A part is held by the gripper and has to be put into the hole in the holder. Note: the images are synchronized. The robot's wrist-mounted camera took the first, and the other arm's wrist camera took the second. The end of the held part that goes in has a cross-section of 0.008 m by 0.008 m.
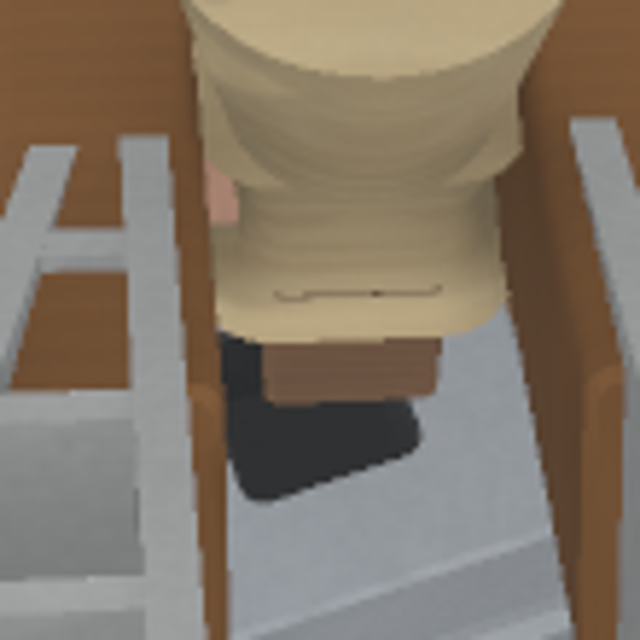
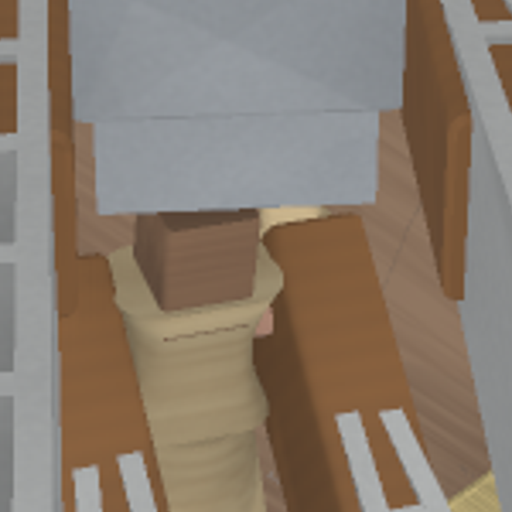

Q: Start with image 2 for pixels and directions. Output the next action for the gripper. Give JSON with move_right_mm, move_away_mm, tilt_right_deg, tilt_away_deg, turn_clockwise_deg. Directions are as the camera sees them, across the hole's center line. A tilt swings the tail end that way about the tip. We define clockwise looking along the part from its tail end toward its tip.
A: {"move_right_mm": 2.2, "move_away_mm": -0.1, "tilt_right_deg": 5, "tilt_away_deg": -3, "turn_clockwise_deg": -16}

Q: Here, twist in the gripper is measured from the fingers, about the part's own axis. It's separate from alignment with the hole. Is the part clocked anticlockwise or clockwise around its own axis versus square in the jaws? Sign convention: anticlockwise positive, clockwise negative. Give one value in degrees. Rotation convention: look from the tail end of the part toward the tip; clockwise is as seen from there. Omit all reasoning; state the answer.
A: 0

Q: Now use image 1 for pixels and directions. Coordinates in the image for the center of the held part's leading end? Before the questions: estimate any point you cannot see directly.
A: (346, 327)

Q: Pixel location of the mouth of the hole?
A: (306, 395)

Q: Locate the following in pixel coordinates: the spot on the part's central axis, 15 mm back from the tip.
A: (356, 171)

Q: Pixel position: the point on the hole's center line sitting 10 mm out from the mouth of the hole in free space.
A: (299, 312)

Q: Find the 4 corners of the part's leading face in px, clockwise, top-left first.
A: (260, 259), (422, 252), (433, 397), (268, 404)

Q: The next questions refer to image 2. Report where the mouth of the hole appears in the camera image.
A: (227, 133)

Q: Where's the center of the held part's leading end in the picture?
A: (199, 196)

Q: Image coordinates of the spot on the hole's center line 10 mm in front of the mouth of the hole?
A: (227, 236)

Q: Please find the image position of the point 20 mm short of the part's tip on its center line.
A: (182, 383)

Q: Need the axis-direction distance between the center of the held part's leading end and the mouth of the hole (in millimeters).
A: 6.0 mm

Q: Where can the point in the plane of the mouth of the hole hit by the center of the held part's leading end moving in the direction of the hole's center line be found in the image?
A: (199, 133)

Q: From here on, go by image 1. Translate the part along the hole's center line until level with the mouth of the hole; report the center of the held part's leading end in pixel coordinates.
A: (349, 377)

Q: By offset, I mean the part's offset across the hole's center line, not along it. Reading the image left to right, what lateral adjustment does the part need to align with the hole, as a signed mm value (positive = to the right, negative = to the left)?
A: -2.1 mm

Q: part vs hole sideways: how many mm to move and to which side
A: 2.1 mm, left
